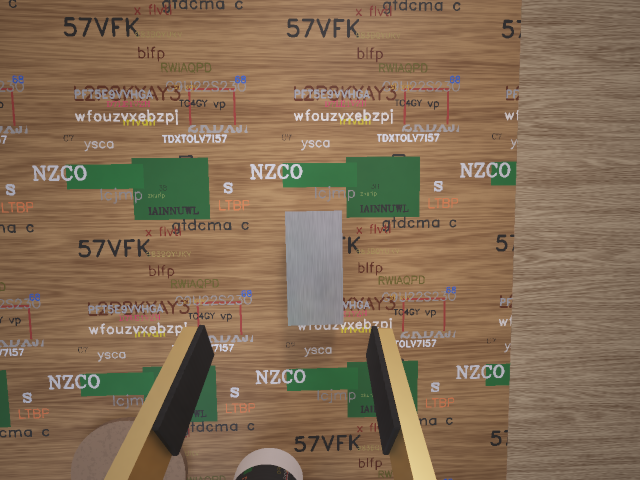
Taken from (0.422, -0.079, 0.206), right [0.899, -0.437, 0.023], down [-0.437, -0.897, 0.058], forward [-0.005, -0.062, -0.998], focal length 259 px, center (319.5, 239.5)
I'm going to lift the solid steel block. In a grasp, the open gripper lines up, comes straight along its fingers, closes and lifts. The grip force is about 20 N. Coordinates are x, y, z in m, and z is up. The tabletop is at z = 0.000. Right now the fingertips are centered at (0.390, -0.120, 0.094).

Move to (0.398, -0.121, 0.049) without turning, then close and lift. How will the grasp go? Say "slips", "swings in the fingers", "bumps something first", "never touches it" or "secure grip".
never touches it

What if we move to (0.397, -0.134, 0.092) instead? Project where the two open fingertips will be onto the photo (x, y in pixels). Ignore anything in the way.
(241, 357) and (395, 357)

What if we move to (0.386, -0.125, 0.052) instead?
(236, 317) and (351, 318)

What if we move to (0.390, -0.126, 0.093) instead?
(217, 349) and (373, 350)

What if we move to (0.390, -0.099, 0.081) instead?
(200, 290) and (344, 291)

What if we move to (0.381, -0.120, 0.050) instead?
(225, 314) and (339, 315)

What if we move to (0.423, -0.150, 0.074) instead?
(308, 345) and (440, 345)

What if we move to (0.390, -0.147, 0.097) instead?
(236, 396) and (395, 396)

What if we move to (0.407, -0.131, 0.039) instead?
(274, 304) and (380, 305)
